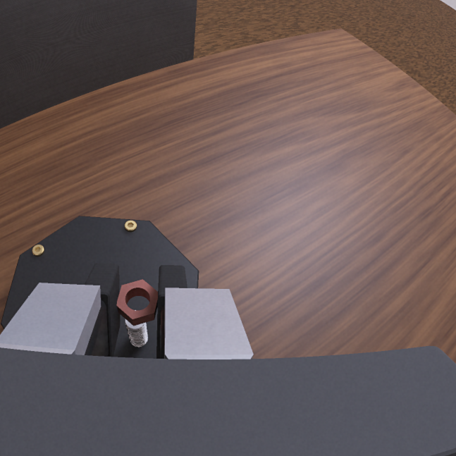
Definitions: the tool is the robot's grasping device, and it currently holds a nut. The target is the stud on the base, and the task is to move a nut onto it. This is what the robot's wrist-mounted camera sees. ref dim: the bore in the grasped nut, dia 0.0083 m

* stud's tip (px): (134, 319)
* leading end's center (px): (138, 306)
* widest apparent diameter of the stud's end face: 20 px
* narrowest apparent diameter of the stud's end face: 19 px
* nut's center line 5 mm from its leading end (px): (137, 301)
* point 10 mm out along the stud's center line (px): (133, 309)
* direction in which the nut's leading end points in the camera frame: [-0.02, 0.53, 0.84]
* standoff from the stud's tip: 11.6 mm
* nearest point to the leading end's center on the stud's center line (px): (132, 308)
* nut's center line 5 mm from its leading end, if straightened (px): (137, 301)

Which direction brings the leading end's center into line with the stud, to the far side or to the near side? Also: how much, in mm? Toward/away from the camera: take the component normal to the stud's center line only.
0.2 mm to the near side

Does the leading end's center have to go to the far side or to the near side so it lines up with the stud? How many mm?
0.2 mm to the near side

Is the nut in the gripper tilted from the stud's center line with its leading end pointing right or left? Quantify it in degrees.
1 degree left
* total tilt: 1 degree
